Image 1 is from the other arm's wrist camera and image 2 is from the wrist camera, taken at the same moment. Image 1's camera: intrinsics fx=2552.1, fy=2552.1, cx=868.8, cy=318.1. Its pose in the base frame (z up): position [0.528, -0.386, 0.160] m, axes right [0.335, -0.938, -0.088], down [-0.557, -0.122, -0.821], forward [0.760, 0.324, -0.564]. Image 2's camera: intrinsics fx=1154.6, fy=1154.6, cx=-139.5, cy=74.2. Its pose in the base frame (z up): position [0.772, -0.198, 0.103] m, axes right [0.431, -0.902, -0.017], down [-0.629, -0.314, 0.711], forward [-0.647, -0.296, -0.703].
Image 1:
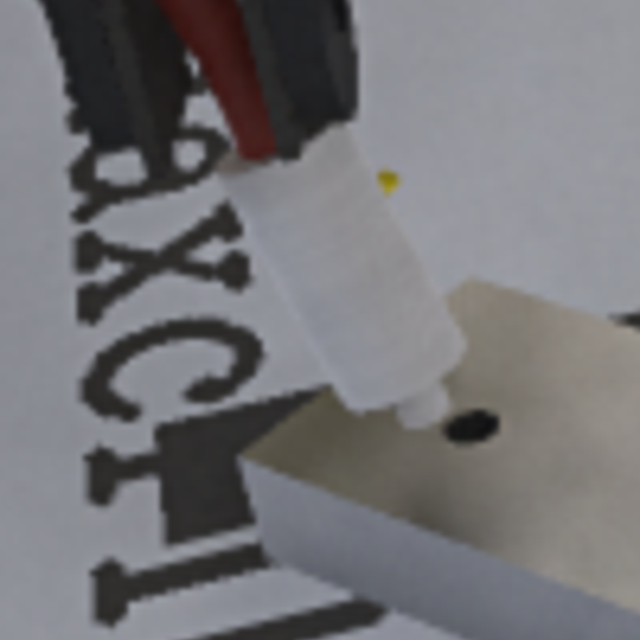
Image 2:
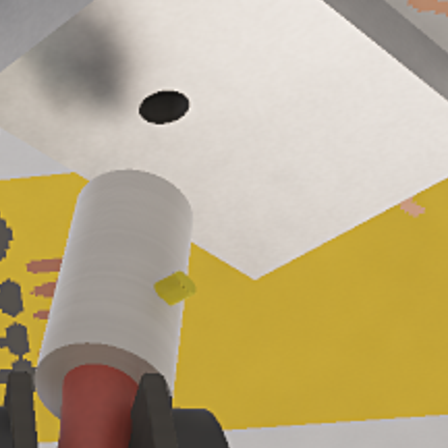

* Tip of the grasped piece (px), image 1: [428, 415]
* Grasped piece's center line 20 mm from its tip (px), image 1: [330, 238]
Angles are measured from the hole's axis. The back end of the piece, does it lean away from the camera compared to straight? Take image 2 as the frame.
No
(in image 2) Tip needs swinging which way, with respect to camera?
Toward the camera.
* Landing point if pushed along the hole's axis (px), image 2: [130, 143]
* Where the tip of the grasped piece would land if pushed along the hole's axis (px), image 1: [441, 469]
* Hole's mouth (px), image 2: [164, 107]
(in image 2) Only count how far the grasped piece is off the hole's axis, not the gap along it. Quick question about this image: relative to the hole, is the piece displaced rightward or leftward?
It's displaced leftward.
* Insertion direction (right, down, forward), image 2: [0.02, -0.71, 0.70]
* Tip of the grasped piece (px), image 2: [138, 186]
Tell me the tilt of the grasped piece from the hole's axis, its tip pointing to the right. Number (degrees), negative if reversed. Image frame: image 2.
13
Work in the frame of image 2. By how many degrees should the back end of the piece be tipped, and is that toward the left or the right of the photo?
13°, toward the right.
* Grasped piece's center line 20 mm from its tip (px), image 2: [116, 312]
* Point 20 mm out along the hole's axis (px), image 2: [197, 252]
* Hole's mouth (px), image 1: [471, 427]
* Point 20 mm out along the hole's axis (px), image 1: [434, 258]
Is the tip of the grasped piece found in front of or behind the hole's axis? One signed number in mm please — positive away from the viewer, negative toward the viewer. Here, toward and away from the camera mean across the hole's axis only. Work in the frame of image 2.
5
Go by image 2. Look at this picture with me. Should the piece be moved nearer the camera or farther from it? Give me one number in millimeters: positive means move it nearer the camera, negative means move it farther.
+5 mm
